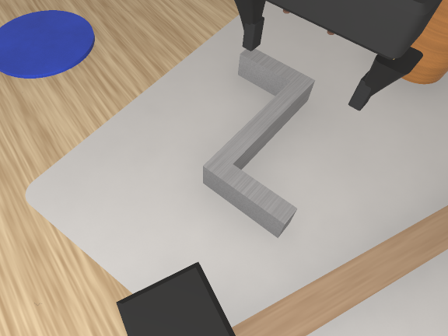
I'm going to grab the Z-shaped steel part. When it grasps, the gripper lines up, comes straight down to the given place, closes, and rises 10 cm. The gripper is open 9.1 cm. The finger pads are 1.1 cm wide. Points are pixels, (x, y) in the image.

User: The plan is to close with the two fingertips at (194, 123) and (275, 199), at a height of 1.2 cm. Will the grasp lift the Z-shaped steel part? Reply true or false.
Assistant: false
